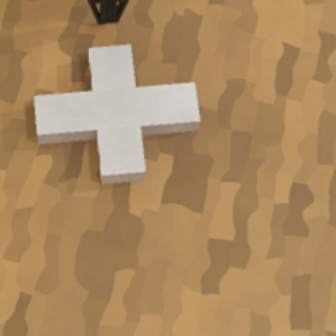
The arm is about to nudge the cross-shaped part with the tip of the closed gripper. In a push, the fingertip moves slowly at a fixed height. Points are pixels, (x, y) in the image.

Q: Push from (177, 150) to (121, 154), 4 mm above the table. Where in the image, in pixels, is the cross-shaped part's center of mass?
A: (116, 113)

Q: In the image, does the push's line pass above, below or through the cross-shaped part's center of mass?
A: Below it

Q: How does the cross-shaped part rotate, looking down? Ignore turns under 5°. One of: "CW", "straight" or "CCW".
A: CW
